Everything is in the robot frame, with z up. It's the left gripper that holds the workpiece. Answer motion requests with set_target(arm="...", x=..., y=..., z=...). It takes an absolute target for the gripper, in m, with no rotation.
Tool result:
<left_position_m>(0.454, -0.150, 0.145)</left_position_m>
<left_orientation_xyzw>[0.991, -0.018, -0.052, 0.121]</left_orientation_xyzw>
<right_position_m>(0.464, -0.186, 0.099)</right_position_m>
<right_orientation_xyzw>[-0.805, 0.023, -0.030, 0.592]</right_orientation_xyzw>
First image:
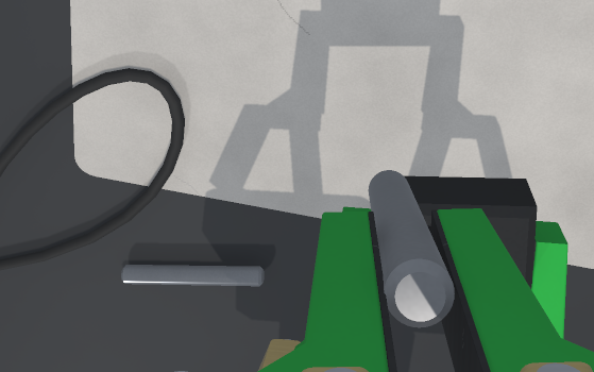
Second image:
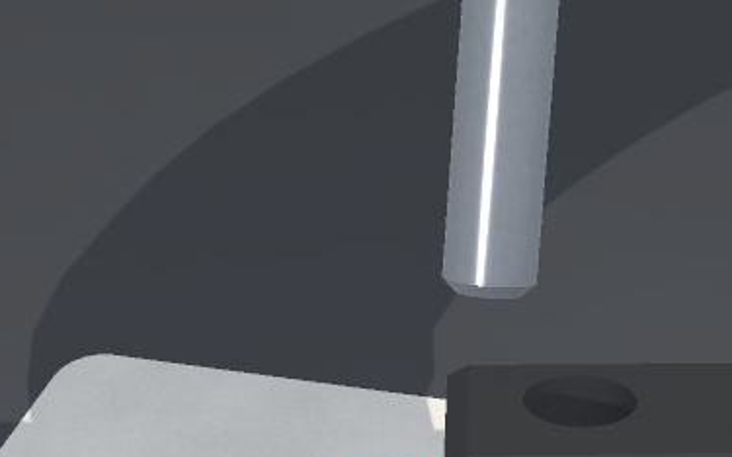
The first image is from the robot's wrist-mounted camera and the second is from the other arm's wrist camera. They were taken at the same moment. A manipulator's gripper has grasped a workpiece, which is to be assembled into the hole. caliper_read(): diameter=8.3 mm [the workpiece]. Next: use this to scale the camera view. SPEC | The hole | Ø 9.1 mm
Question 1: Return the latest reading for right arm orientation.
[-0.805, 0.023, -0.030, 0.592]
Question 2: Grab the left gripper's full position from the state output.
(0.454, -0.150, 0.145)
